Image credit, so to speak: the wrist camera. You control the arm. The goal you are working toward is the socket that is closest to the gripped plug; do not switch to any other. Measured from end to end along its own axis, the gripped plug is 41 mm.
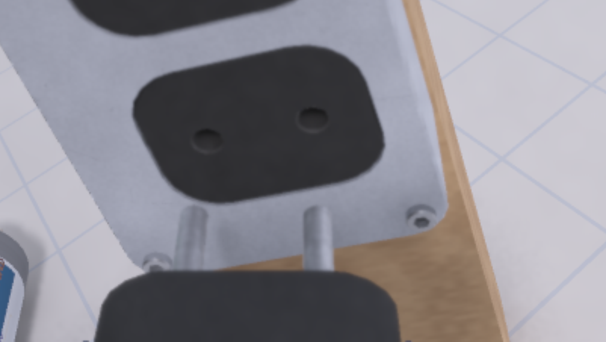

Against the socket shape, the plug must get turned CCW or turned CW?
CCW

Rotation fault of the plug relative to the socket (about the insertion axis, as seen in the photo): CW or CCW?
CW

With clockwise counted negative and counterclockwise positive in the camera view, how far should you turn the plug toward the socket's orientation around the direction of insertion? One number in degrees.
+17°

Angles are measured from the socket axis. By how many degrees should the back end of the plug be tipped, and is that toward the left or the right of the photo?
2°, toward the left.

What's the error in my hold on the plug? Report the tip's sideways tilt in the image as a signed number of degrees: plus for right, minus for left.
-2°

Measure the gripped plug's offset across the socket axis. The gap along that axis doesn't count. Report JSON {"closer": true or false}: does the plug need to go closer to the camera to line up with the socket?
{"closer": true}
